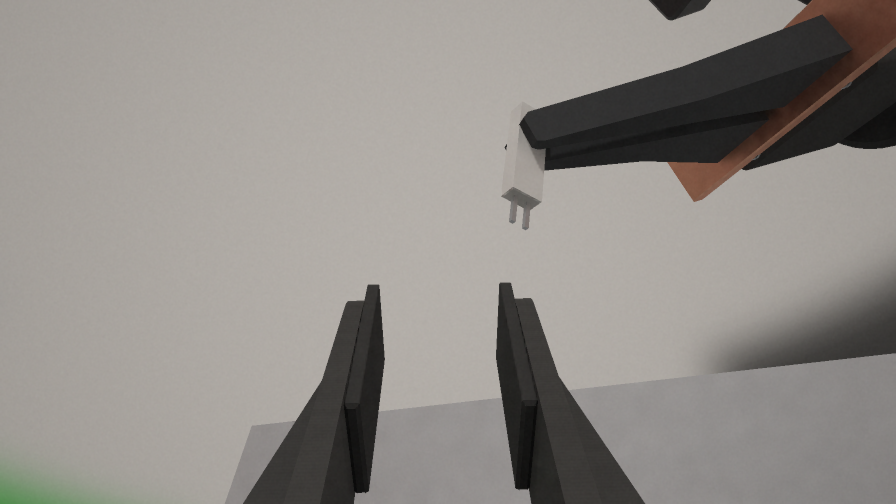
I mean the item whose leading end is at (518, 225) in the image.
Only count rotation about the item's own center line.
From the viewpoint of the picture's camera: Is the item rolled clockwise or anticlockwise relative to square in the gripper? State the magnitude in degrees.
13° clockwise
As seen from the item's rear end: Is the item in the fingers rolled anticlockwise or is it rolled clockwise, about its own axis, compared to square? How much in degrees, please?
13° anticlockwise
